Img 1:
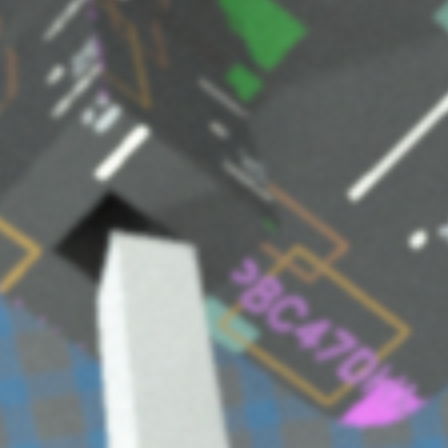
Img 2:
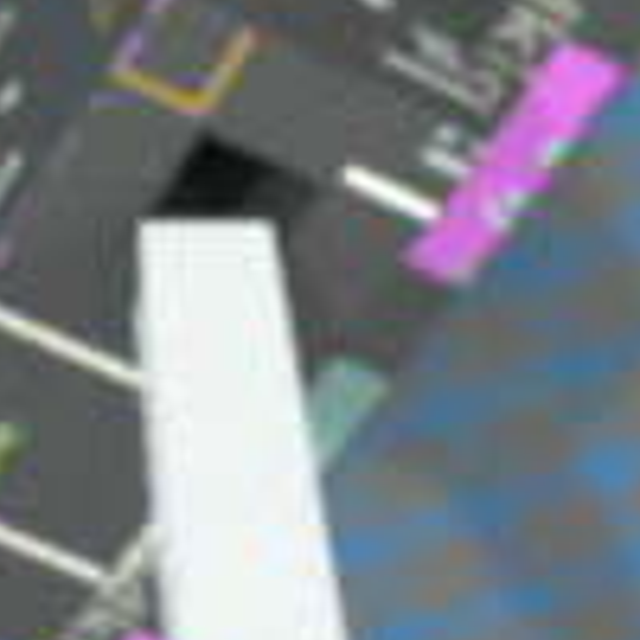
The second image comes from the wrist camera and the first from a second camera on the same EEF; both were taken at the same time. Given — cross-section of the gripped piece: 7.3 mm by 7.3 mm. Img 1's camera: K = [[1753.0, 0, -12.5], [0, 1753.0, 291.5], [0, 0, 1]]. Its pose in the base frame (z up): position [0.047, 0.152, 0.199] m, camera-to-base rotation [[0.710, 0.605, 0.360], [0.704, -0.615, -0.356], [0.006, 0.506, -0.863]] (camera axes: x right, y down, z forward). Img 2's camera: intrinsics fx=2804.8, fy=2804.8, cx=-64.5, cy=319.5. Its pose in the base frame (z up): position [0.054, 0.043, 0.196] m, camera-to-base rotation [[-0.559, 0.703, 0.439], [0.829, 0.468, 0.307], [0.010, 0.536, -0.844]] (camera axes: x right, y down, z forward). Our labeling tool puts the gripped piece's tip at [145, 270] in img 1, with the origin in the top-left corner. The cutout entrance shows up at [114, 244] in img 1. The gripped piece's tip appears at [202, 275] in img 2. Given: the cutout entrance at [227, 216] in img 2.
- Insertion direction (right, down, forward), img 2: [-0.01, -0.54, 0.84]
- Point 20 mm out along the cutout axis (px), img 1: [130, 359]
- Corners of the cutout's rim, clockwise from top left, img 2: [203, 130], [326, 190], [251, 298], [129, 241]
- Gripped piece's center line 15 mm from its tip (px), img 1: [156, 359]
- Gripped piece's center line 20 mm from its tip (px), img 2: [228, 470]
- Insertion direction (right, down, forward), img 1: [-0.01, -0.51, 0.86]
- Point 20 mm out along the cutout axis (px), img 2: [264, 409]
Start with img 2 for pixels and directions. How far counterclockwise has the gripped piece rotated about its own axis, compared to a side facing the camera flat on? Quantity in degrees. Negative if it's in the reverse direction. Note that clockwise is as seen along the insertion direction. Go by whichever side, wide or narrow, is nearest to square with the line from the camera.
-9
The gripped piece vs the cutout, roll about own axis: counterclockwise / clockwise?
Counterclockwise
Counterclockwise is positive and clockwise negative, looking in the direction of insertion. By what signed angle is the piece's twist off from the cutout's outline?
+29°
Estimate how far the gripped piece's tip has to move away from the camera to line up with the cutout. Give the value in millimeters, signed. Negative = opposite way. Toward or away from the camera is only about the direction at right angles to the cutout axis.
-2.8
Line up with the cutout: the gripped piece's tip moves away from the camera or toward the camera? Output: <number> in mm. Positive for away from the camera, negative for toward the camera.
-2.8
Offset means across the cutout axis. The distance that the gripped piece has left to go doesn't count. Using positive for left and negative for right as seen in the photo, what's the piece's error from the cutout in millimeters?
+2.1 mm
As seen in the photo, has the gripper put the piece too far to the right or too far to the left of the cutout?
It has put it too far to the left.
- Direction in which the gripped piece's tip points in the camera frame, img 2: [0.01, -0.52, 0.85]
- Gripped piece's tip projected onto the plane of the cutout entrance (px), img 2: [200, 262]
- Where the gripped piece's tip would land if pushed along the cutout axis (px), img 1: [143, 263]
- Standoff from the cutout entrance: 1.5 mm
